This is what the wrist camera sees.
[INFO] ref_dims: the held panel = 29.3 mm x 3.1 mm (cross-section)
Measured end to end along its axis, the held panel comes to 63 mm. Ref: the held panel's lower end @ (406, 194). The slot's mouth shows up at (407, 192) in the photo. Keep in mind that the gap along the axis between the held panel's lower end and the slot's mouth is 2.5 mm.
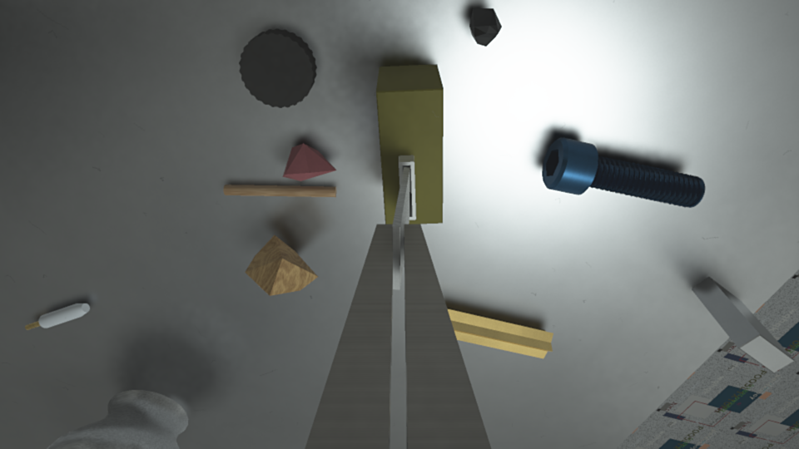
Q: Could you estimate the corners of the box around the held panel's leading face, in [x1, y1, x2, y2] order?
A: [403, 167, 410, 219]
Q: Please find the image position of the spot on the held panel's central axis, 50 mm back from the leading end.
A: (398, 242)
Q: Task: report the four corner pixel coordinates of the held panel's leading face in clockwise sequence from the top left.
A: (403, 167), (410, 167), (409, 219), (403, 219)
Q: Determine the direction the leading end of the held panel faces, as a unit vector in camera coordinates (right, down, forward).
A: [0.08, -0.47, 0.88]
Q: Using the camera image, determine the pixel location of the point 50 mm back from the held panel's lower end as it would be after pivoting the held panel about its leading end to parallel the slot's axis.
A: (408, 251)
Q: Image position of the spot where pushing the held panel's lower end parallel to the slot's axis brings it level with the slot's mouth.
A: (406, 191)
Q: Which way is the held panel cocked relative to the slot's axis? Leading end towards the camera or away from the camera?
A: away
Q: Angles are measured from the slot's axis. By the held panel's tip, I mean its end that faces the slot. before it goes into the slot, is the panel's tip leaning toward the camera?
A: no
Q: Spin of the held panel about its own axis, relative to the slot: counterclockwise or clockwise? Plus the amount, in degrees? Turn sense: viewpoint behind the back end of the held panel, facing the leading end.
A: clockwise, 3 deg
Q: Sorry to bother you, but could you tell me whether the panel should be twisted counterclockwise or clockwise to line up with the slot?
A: Counterclockwise
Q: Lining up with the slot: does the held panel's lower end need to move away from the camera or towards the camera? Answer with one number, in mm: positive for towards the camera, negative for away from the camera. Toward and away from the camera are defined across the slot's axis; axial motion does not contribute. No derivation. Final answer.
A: 0
